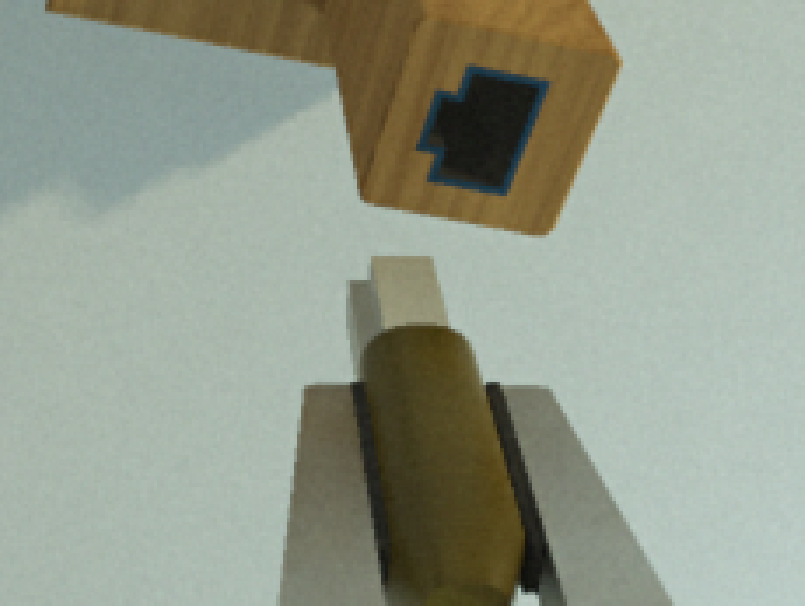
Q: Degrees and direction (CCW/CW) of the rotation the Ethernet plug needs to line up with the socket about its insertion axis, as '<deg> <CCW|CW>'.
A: 12 CW

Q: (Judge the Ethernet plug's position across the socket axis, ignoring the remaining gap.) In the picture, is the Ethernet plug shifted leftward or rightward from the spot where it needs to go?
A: It's shifted leftward.

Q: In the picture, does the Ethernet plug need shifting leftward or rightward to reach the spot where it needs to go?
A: It needs shifting rightward.

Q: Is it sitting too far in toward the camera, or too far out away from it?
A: Too far out away from it

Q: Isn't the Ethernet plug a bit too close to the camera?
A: No

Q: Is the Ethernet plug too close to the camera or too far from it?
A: Too far
